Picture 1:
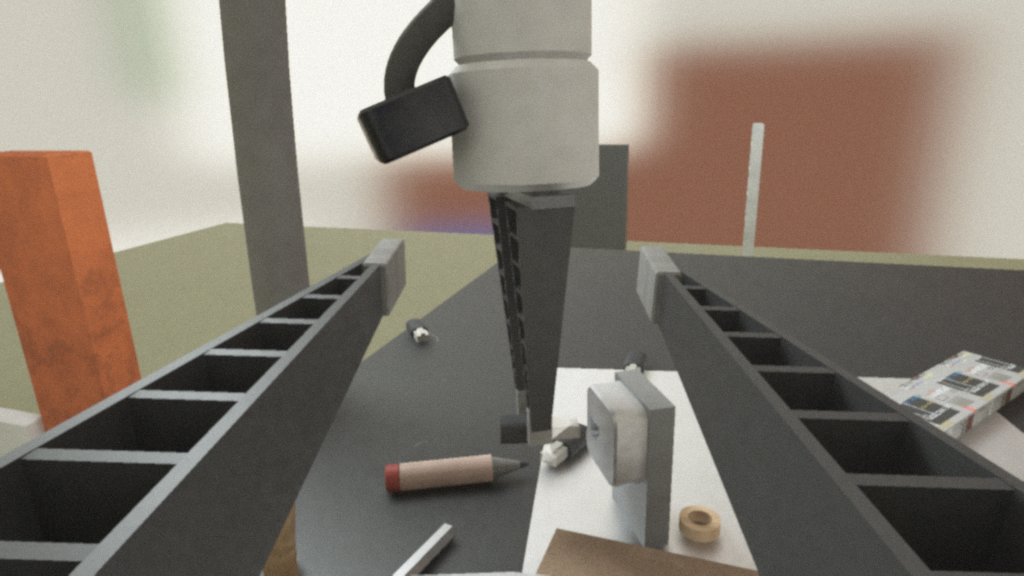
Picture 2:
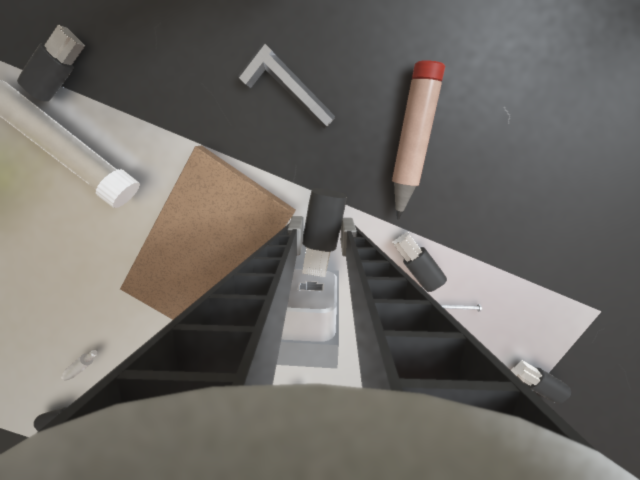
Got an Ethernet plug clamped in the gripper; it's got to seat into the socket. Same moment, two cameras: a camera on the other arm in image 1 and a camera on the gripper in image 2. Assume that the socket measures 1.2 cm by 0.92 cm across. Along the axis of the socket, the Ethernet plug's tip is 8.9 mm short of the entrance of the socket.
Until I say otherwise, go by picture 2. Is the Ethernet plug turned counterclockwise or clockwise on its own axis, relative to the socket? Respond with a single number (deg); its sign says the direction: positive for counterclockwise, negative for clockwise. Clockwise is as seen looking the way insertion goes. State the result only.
2
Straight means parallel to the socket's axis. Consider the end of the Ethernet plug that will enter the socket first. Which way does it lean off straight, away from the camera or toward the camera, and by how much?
Away from the camera, 3°
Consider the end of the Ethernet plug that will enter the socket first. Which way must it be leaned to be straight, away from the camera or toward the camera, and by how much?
Toward the camera, 3°
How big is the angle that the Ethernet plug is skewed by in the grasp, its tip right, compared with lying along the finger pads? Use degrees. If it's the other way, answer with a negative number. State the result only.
-9
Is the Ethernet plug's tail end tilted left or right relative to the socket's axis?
Right
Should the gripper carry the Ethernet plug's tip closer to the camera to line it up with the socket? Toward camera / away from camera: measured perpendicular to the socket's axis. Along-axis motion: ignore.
No
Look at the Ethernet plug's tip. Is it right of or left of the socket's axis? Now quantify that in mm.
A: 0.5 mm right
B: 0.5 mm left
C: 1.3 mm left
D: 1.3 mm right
D
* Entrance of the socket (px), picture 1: [594, 428]
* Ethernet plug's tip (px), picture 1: [577, 426]
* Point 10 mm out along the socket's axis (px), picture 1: [576, 430]
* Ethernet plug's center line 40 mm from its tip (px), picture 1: [502, 429]
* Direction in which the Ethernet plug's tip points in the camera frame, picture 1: [1.00, -0.02, 0.08]
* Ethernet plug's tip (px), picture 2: [313, 272]
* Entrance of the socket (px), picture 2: [311, 286]
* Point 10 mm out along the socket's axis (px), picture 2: [311, 269]
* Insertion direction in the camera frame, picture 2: [-0.03, 0.94, 0.34]
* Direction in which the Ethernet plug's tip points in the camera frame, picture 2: [-0.17, 0.91, 0.38]
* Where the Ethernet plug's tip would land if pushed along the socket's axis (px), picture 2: [313, 288]
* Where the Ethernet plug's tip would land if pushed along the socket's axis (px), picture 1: [593, 424]
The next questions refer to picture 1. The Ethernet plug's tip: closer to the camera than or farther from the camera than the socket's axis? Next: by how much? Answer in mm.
Farther, 0.6 mm
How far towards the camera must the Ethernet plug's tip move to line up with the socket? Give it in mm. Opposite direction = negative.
0.6
